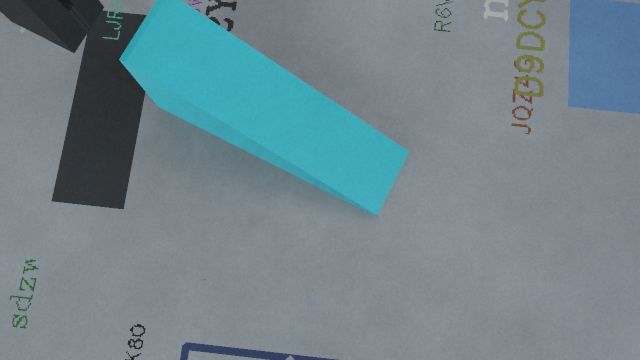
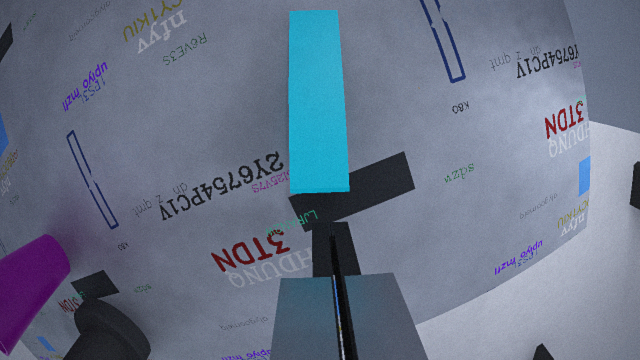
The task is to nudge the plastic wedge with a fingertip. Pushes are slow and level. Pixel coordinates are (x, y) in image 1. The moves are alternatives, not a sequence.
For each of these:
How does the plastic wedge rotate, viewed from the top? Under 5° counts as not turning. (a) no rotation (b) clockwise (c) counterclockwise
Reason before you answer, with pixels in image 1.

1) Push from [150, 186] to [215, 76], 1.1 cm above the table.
Center of mass: [245, 101]
Looking along the push, its line passes 1.4 cm left of the center of mass.
Pushing on the left turns it clockwise.
Answer: b

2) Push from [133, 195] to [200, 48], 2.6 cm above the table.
Center of mass: [245, 101]
Looking along the push, its line passes 1.7 cm left of the center of mass.
Pushing on the left turns it clockwise.
Answer: b

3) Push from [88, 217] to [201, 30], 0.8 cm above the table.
Center of mass: [245, 101]
Looking along the push, its line passes 2.8 cm left of the center of mass.
Pushing on the left turns it clockwise.
Answer: b

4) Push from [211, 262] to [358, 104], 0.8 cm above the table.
Center of mass: [245, 101]
Looking along the push, its line passes 2.7 cm right of the center of mass.
Pushing on the right turns it counterclockwise.
Answer: c
